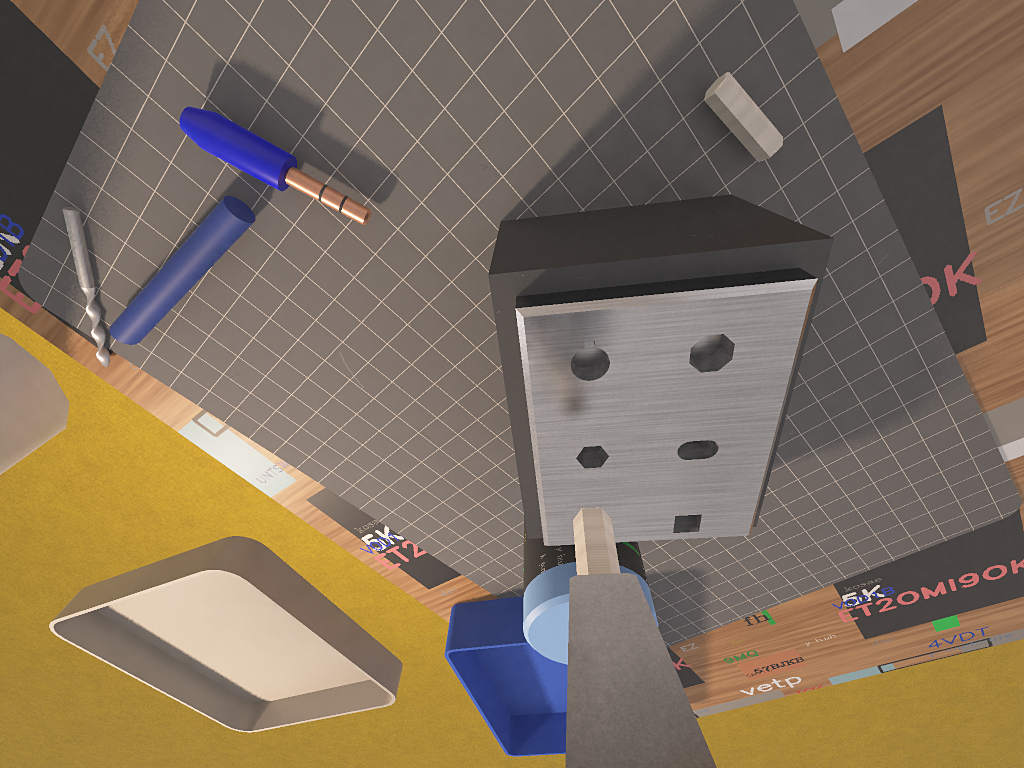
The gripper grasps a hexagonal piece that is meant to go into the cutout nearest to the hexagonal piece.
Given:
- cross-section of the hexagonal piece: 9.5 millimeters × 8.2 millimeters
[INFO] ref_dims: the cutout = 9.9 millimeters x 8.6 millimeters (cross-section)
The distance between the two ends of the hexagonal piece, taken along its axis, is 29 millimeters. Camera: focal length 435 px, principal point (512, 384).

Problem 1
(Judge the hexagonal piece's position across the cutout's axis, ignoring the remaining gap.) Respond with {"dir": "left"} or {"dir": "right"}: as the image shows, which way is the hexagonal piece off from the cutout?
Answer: {"dir": "left"}

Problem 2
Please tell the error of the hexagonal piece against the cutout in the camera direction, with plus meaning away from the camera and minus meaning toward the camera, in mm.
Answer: -2.1 mm
